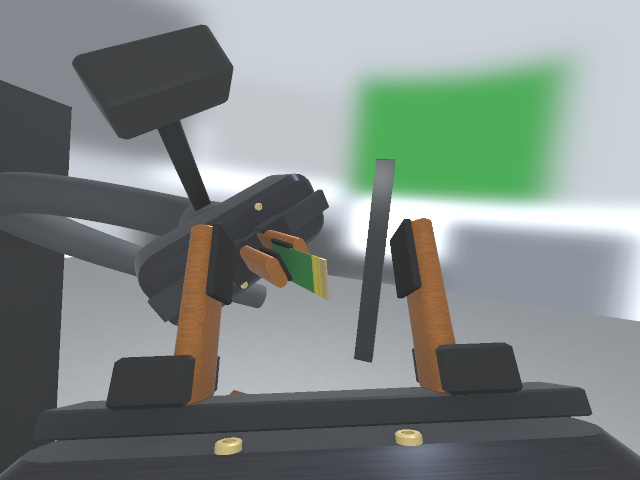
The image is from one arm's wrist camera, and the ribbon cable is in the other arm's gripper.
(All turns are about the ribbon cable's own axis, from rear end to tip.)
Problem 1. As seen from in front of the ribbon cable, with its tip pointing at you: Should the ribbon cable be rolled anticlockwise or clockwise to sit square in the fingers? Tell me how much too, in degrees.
Anticlockwise, 23°
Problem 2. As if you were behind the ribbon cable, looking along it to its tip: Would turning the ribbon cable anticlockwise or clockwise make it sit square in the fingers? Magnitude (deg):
Clockwise, 23°
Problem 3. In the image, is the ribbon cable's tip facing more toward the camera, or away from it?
Toward
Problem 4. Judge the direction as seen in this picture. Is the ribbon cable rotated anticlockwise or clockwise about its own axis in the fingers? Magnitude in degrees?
Clockwise, 23°
